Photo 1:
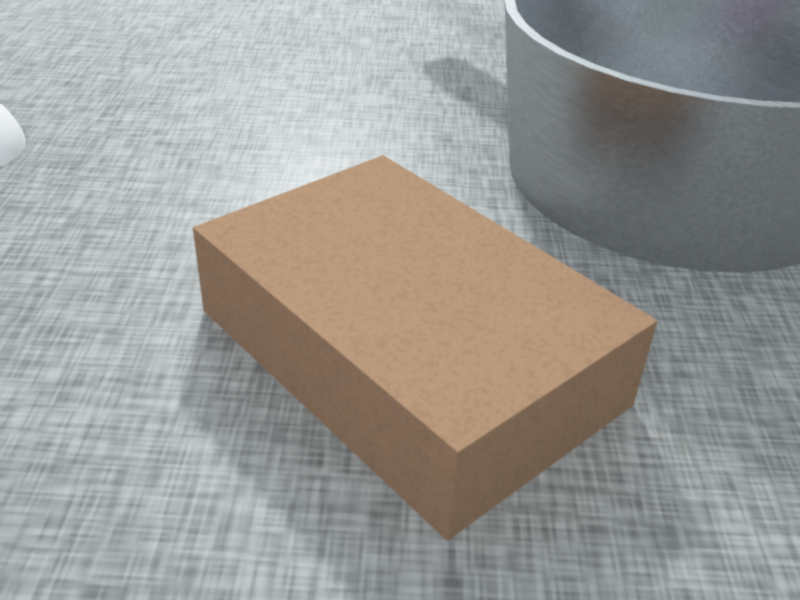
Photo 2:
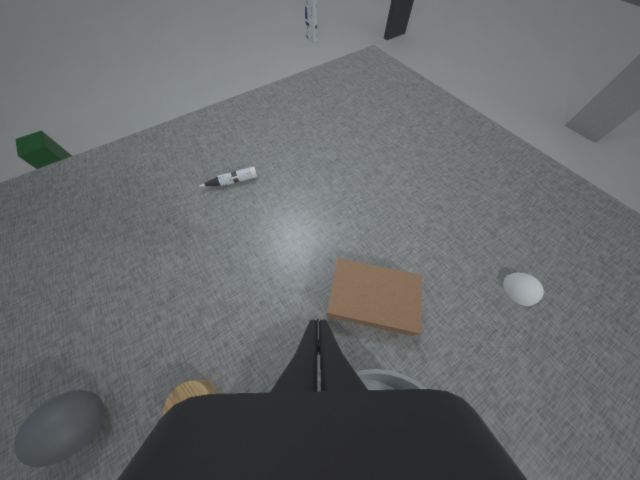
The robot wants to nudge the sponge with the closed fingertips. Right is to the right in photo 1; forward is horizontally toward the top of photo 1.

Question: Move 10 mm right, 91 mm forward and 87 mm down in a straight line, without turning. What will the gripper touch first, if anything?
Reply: Nothing
